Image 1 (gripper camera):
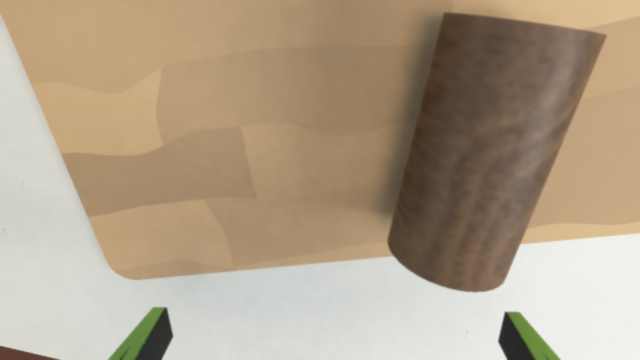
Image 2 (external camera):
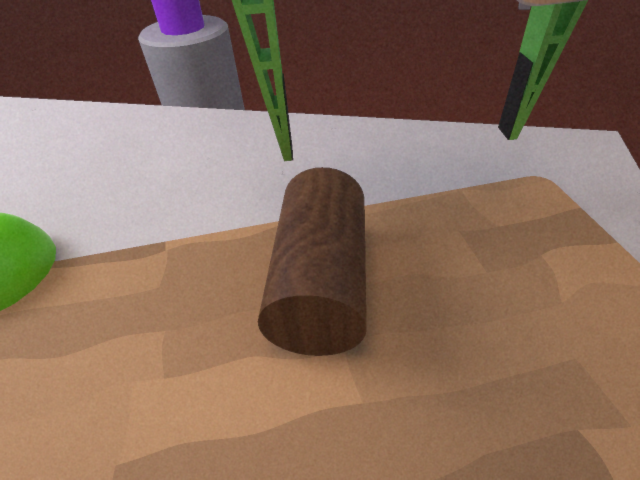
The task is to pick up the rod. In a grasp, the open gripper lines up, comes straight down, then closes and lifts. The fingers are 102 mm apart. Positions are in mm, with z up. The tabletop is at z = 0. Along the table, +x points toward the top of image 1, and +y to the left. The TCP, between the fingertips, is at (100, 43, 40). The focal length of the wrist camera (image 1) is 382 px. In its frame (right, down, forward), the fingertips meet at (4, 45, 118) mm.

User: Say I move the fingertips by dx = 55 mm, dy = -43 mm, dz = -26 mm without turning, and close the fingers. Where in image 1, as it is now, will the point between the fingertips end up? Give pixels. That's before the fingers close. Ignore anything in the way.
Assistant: (473, 128)

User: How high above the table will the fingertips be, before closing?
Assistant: 14 mm

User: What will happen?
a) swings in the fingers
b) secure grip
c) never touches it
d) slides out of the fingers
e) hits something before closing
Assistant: b
